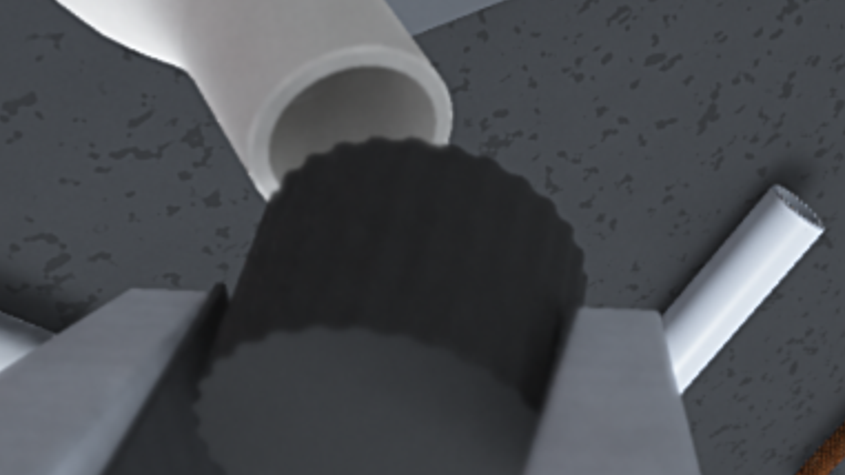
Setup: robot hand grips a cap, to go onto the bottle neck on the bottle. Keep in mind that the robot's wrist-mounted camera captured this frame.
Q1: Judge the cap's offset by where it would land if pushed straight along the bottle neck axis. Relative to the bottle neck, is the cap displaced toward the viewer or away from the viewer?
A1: Away from the viewer
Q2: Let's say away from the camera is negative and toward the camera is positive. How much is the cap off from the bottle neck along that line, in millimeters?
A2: -1.2 mm
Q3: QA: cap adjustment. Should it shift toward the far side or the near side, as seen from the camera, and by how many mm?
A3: Near side, 1.2 mm
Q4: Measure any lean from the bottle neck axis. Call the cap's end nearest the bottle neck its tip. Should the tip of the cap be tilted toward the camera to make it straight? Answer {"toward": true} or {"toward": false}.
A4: {"toward": true}
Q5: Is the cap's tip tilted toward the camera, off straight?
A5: No.
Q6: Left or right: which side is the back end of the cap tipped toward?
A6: Left
